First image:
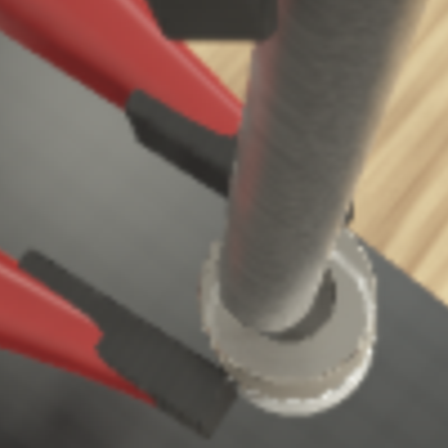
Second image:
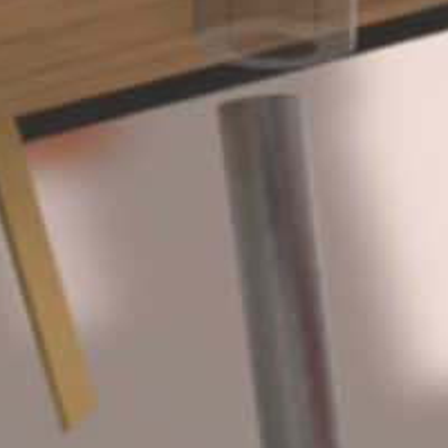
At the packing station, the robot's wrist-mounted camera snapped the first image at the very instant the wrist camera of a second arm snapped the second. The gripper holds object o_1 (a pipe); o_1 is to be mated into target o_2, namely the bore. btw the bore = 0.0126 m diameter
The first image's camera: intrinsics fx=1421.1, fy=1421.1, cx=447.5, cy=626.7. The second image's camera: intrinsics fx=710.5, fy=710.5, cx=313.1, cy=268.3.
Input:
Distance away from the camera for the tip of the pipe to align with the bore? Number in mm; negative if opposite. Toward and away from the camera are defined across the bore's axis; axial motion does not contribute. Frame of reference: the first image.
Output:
0.4

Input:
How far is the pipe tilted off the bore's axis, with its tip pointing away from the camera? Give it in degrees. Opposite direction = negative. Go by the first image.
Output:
-1

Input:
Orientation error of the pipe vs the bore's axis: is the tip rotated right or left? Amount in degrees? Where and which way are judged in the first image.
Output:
left, 8°

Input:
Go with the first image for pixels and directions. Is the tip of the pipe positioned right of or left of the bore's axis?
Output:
left
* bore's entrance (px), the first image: [287, 293]
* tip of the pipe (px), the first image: [266, 283]
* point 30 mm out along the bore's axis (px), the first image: [275, 219]
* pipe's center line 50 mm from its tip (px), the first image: [314, 103]
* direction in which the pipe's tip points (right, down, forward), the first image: [-0.21, 0.08, 0.97]
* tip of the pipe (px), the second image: [259, 101]
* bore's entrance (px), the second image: [274, 47]
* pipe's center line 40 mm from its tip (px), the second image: [293, 377]
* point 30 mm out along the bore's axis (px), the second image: [273, 257]
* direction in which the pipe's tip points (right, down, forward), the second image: [-0.12, -0.99, -0.10]
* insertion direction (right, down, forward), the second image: [0.00, -1.00, -0.01]
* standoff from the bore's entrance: 8.1 mm
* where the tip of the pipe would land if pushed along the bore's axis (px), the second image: [259, 44]
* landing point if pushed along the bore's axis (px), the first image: [269, 300]

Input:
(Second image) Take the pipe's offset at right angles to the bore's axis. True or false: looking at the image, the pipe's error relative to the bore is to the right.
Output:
False

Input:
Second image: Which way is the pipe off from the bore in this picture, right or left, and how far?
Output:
Left, 2.0 mm
